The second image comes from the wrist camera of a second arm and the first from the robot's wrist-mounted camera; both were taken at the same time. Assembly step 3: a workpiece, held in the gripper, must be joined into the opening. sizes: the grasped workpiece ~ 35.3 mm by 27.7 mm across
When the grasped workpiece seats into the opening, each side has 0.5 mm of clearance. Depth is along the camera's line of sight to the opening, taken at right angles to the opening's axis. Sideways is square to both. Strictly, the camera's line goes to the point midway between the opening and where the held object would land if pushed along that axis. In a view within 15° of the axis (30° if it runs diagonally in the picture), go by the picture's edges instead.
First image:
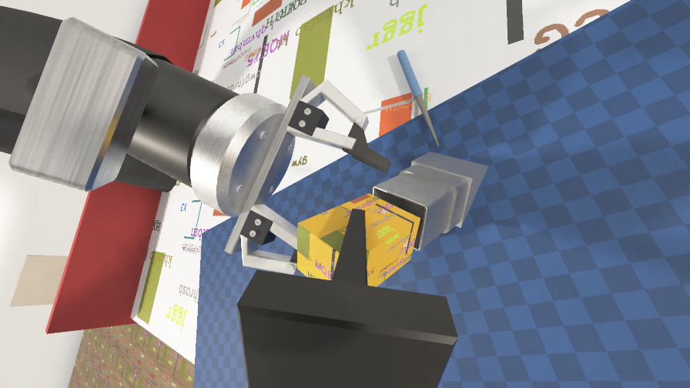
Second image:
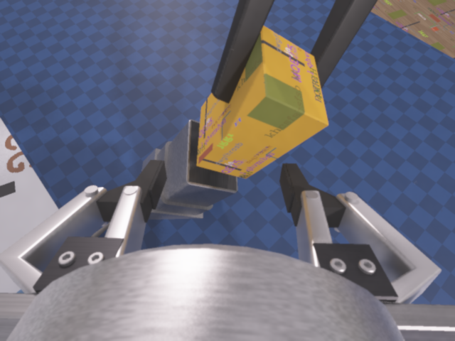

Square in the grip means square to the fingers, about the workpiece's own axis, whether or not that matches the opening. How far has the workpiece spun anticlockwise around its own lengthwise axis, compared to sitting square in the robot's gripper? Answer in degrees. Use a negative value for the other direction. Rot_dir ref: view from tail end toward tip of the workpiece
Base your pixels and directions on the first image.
0
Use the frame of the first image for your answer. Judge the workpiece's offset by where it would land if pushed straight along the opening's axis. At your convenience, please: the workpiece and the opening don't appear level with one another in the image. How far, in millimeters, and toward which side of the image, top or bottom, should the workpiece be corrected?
Toward the top, 1.9 mm
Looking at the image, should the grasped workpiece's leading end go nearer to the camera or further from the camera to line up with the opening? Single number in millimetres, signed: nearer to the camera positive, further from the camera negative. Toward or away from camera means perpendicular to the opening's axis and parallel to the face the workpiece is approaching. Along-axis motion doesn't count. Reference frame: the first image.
-2.2
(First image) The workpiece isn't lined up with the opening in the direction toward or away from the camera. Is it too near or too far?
Too near
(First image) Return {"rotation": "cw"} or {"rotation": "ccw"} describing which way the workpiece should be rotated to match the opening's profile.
{"rotation": "ccw"}
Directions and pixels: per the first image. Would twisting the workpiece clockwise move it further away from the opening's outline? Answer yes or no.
Yes
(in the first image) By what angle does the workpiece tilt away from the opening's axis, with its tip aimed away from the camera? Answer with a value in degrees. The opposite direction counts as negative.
3
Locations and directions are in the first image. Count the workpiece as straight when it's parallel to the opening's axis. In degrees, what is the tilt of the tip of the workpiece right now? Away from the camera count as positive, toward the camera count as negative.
+3°
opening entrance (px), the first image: [395, 217]
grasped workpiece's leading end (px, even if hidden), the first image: [389, 225]
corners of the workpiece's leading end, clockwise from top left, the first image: [369, 194], [420, 218], [410, 258], [364, 231]
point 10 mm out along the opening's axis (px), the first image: [385, 223]
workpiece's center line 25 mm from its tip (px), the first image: [361, 241]
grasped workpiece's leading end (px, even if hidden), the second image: [222, 143]
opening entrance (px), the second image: [213, 155]
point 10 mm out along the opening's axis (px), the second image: [223, 148]
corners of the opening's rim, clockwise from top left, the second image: [191, 120], [234, 134], [236, 190], [188, 181]
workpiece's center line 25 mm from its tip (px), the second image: [249, 116]
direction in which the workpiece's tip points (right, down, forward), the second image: [-0.50, 0.39, 0.78]
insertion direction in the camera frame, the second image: [-0.54, 0.35, 0.76]
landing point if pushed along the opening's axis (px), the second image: [213, 150]
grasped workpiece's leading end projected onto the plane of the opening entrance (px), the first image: [399, 219]
